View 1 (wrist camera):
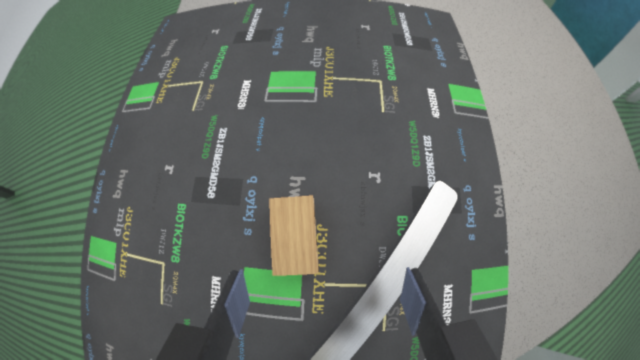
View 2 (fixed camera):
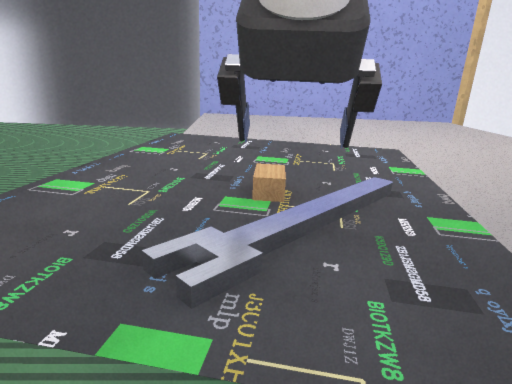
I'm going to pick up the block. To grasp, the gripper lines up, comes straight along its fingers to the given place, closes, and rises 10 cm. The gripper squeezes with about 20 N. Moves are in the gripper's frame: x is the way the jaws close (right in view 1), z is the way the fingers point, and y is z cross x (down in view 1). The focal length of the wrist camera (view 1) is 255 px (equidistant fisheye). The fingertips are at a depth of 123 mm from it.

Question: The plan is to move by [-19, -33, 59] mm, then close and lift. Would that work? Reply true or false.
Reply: false

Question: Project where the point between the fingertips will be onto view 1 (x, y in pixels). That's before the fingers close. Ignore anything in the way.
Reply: [295, 190]

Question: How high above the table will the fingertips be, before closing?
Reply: 37 mm
